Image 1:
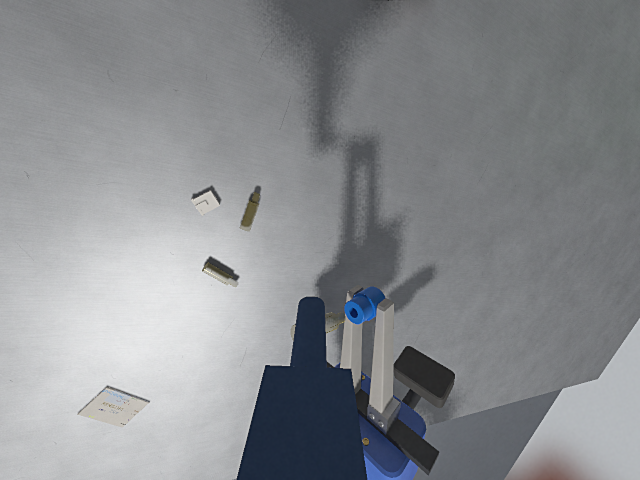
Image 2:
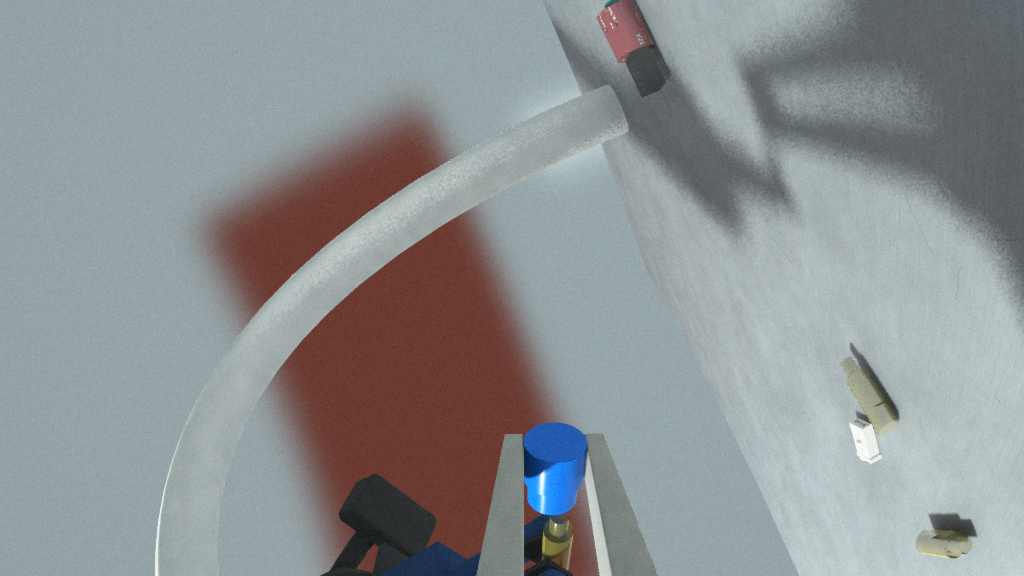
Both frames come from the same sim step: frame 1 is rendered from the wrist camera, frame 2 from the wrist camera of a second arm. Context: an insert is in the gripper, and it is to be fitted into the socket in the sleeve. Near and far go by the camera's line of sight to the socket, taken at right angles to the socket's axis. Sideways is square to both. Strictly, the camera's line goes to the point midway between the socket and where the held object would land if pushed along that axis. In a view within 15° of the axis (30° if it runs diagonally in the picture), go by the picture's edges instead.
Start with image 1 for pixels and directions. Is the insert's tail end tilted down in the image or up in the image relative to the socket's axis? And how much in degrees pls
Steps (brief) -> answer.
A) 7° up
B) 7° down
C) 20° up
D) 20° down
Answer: Leading end at (342, 317)
10 mm back along its center line: (331, 321)
If it were straight, that would be at (331, 324)
The difference has a component of 2.1 px up in the image
At about 1.78 px/mm, that's 2.1 / 1.78 = 1.2 mm
Its tail end leans asin(1.2 / 10) = 7° that way, so its leading end points down in the image
=> A

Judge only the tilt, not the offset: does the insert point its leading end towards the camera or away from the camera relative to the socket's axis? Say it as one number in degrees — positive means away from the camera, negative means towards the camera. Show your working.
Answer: Leading end at (342, 317)
10 mm back along its center line: (331, 321)
If it were straight, that would be at (331, 324)
The difference has a component of 1.3 px towards the camera
At about 1.05 px/mm, that's 1.3 / 1.05 = 1.2 mm
Its tail end leans asin(1.2 / 10) = 7° that way, so its leading end points away from the camera
=> 7

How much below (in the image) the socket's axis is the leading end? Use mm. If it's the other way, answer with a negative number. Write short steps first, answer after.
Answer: Leading end at (342, 317), socket at (353, 312)
Gap along the axis ≈ 7.2 mm
Pushed straight in, it lands at (349, 312)
Its miss has a component of 2.0 px up in the image
Scale that way ≈ 1.66 px/mm
Offset = 2.0 / 1.66 = 1.2 mm
=> -1.2

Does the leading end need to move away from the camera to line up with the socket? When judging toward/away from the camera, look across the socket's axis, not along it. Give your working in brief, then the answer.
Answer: Image 1: leading end at (342, 317), socket at (353, 312)
Image 2: leading end at (559, 516), socket at (551, 498)
Let g be the gap along the axis, d the offset away from image 1's camera, and s the offset downward in image 1
s ≈ -1.2 mm
In image 1 it looks 7.3 mm out along the axis: 0.73 g + 0.68 d = 7.3
In image 2 it looks 2.9 mm across the axis (right is positive): 0.71 d - 0.7 s = 2.9
Solving: g = 7.3 mm, d = 2.9 mm
=> No

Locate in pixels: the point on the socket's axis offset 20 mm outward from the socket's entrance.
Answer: (331, 326)

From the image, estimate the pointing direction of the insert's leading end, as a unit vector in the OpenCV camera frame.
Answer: [0.70, -0.03, 0.71]

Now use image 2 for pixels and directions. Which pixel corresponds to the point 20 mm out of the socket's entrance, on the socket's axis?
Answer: (549, 538)

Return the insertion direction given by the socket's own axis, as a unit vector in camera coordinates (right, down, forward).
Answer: [0.00, -0.92, -0.40]

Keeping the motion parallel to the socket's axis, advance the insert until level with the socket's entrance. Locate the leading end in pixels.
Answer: (561, 501)

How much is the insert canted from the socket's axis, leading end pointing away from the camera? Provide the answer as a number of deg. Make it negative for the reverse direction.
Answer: -10
